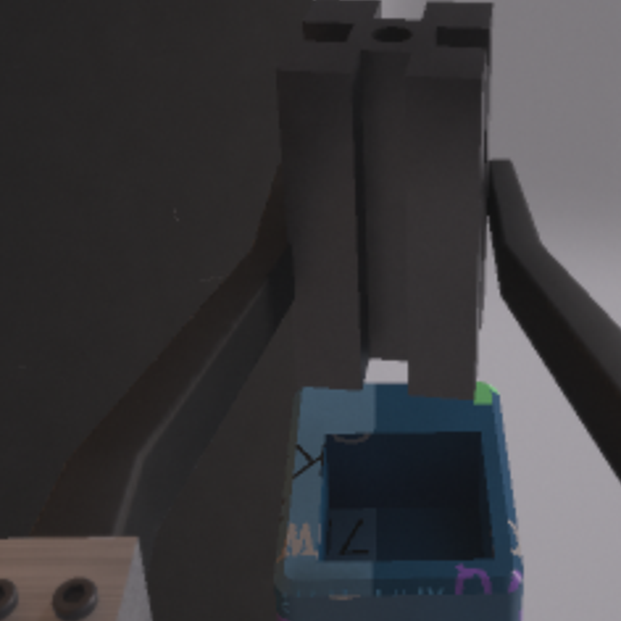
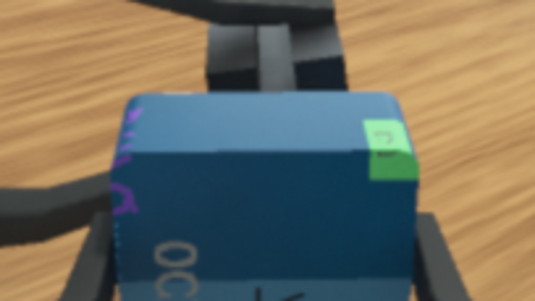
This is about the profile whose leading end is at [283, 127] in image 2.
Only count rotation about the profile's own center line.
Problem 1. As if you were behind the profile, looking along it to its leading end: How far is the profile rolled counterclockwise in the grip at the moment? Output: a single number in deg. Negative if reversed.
-8.1

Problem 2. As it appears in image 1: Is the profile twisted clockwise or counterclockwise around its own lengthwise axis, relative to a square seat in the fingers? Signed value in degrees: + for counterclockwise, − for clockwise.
-8.1

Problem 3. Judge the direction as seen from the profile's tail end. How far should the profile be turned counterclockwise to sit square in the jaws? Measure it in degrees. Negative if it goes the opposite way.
+8.1

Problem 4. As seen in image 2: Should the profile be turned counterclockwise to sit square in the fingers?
No
